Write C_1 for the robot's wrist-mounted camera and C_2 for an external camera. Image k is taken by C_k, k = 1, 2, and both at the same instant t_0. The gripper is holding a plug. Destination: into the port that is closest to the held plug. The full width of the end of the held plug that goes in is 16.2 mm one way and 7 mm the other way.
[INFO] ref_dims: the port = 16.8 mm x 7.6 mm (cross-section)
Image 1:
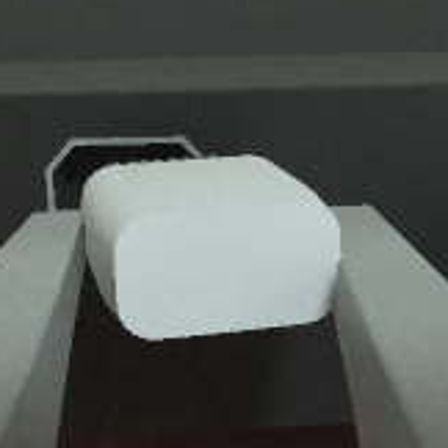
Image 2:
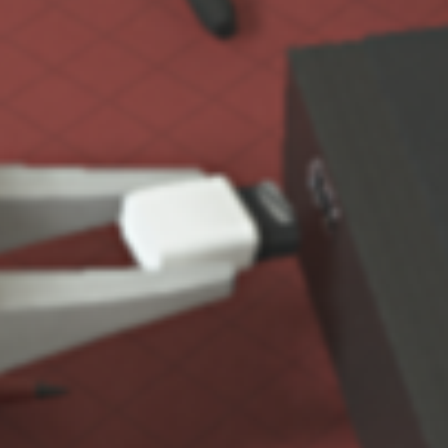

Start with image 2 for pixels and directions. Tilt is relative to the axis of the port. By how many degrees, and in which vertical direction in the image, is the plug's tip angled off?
2° up

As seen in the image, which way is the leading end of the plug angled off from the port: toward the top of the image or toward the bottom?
top

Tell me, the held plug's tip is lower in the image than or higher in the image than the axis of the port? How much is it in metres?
Lower, 0.002 m

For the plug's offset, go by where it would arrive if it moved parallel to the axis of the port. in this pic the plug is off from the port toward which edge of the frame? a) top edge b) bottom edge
b

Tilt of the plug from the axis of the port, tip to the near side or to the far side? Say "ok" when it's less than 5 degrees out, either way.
Far side

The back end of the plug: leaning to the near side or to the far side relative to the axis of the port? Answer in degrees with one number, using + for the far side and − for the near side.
-14

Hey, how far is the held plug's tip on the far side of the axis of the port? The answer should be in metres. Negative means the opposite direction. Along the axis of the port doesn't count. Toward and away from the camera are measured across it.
-0.004

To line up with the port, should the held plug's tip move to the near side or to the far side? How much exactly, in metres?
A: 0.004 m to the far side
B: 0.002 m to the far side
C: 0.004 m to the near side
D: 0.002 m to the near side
A
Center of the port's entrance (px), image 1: (128,177)
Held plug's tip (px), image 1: (164,193)
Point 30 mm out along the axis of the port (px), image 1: (108,296)
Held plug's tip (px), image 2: (282,214)
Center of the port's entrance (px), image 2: (324,199)
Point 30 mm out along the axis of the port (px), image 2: (170,219)
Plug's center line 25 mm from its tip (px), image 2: (161,234)
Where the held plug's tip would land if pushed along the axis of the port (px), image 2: (330,208)
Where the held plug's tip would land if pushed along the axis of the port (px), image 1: (166,163)

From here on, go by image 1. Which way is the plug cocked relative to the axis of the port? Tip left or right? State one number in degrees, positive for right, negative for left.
-10

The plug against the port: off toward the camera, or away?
toward the camera
